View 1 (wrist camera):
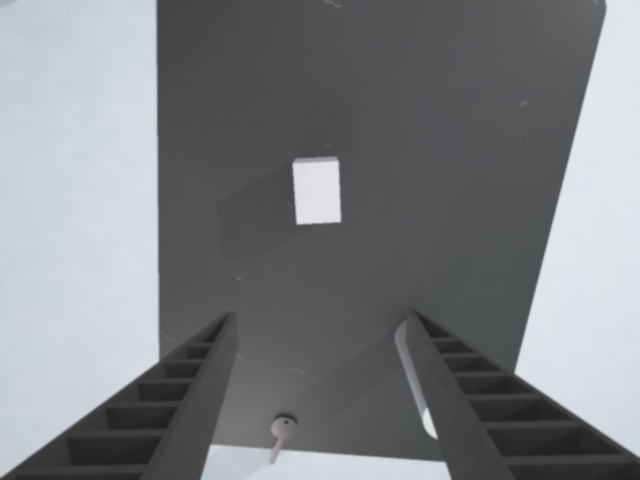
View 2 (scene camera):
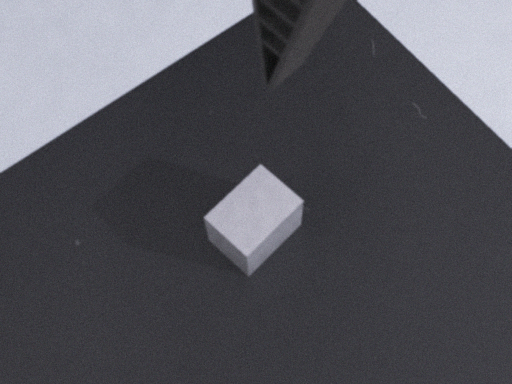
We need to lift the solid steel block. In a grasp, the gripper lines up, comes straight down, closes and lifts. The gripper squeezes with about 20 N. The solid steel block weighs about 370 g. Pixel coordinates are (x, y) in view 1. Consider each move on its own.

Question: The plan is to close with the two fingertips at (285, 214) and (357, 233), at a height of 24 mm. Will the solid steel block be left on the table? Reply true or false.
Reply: true

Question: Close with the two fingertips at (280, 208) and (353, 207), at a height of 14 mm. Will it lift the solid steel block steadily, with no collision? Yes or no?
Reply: Yes

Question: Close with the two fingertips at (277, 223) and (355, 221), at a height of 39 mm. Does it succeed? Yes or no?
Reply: No
